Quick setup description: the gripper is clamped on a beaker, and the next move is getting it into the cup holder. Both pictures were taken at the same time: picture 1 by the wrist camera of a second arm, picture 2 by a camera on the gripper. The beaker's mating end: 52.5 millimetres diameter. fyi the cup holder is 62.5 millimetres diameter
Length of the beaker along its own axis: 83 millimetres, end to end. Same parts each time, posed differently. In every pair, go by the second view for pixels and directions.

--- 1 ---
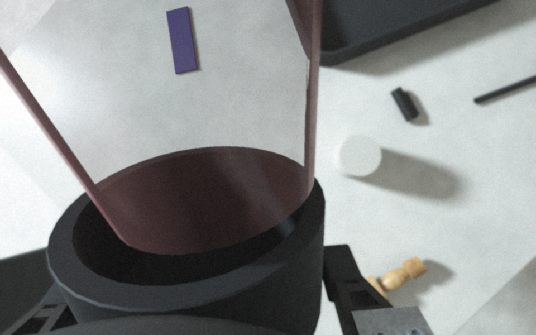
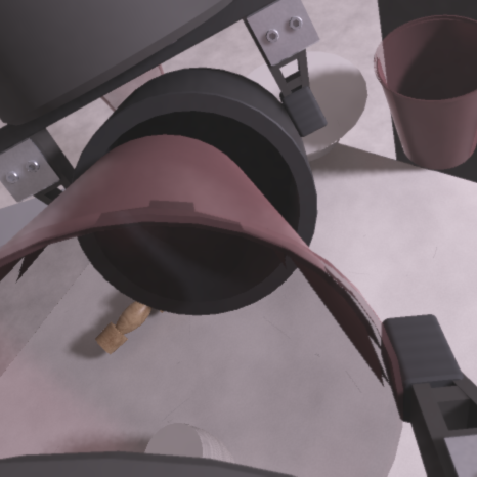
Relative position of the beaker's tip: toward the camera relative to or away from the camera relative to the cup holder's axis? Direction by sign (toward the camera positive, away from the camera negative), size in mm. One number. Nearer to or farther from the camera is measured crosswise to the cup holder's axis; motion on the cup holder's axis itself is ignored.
-3
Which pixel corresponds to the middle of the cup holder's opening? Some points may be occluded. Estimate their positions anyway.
(195, 212)
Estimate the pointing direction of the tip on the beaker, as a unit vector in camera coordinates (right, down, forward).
[-0.17, -0.33, 0.93]

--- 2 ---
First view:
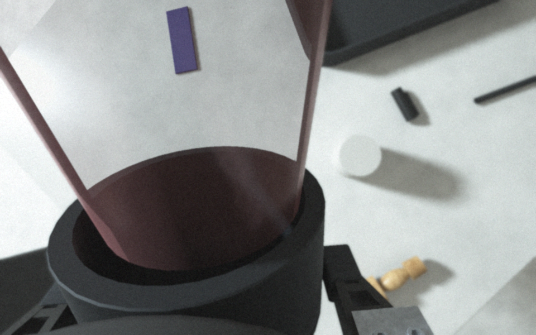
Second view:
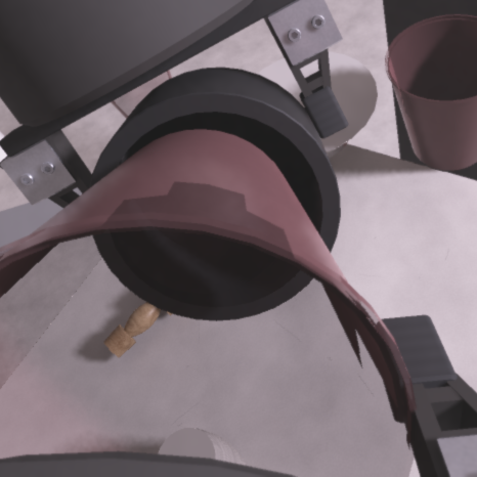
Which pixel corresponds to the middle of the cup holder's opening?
(216, 216)
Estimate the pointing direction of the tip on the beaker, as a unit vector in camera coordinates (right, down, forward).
[-0.06, -0.35, 0.93]

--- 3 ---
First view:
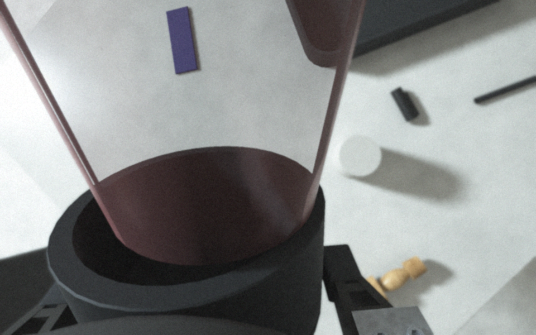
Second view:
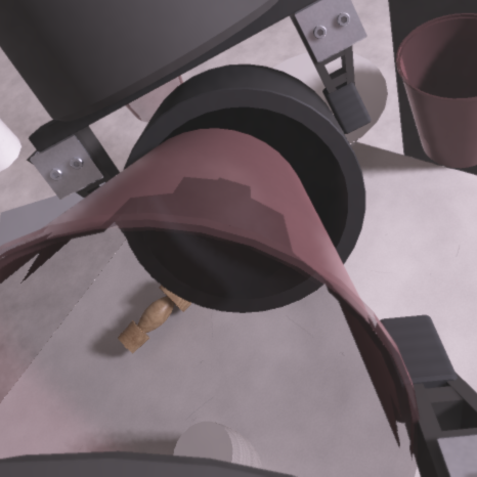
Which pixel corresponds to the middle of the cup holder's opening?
(244, 209)
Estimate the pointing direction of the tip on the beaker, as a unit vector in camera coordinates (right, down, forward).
[-0.01, -0.35, 0.93]

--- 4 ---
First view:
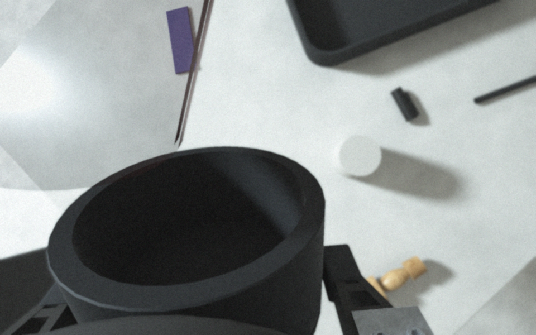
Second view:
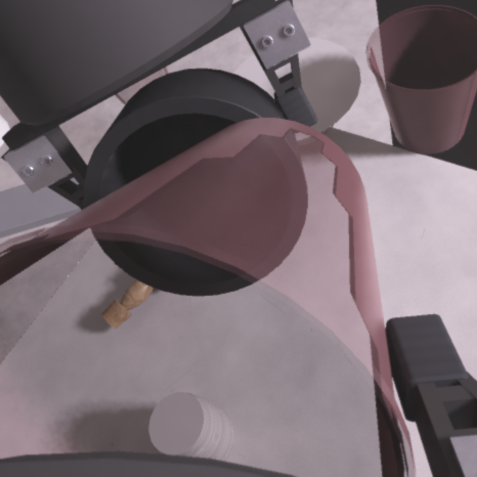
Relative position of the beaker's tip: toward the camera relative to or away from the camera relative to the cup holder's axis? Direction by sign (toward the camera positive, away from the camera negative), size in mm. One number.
12
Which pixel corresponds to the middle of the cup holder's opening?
(197, 204)
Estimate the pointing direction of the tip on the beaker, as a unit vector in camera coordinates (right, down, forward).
[0.21, -0.40, 0.89]

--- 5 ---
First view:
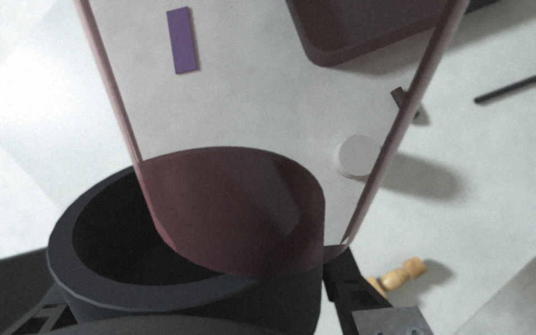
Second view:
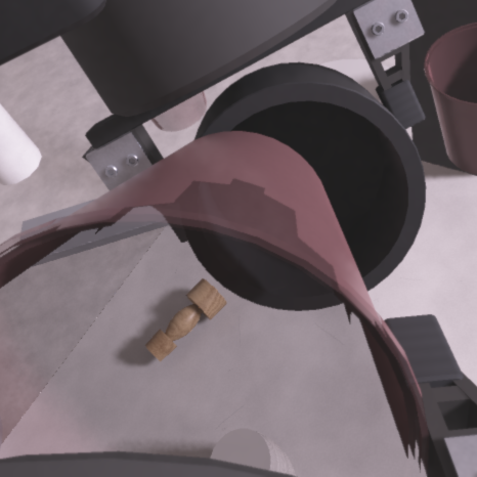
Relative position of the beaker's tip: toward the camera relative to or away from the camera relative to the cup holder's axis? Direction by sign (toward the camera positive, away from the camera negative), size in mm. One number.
-1
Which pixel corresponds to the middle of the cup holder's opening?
(304, 204)
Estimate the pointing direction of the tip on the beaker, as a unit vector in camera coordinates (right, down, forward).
[0.06, -0.34, 0.94]
